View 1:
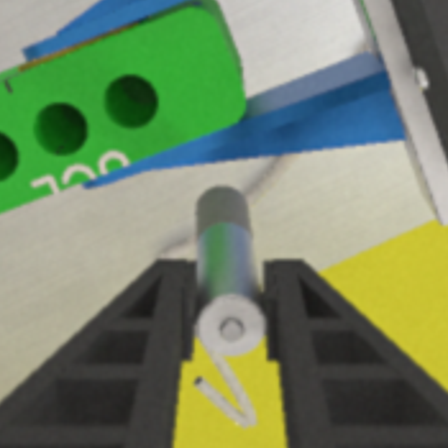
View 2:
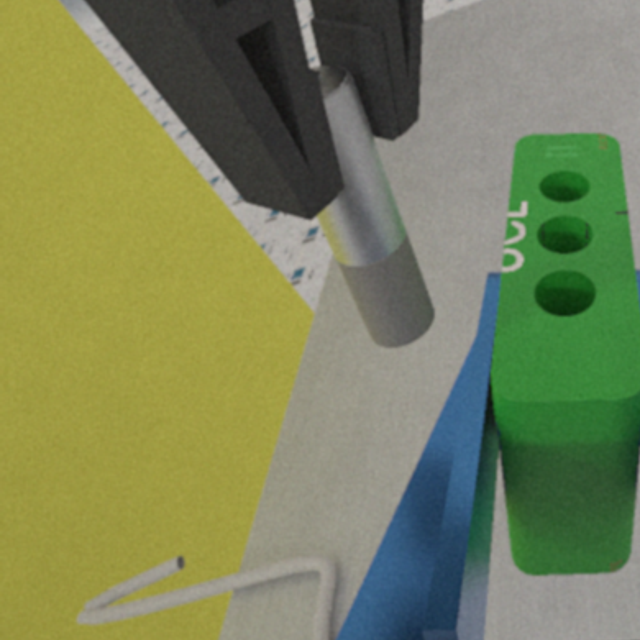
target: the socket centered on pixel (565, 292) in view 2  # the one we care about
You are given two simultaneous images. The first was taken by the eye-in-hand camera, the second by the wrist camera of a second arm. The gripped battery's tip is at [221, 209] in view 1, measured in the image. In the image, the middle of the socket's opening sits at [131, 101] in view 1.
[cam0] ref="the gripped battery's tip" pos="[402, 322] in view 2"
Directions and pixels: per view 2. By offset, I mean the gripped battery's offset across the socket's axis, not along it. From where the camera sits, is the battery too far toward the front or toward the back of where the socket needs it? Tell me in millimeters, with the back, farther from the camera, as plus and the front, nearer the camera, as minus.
-4 mm
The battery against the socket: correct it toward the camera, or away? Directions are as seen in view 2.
away
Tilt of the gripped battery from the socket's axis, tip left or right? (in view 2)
right
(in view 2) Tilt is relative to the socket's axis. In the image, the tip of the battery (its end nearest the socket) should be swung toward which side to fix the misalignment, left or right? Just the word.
left
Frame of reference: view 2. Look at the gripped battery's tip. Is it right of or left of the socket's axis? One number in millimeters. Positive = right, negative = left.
-27
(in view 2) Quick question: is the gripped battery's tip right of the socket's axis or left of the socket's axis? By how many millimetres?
left, 27 mm
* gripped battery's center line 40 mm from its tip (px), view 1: [230, 313]
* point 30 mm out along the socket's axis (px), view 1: [110, 133]
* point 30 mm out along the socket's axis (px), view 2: [563, 152]
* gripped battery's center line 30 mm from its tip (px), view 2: [343, 173]
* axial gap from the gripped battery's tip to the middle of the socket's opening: 3 mm
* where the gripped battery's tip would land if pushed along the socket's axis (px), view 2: [405, 336]
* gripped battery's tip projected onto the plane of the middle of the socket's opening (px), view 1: [222, 204]
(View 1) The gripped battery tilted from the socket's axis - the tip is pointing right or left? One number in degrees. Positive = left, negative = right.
2
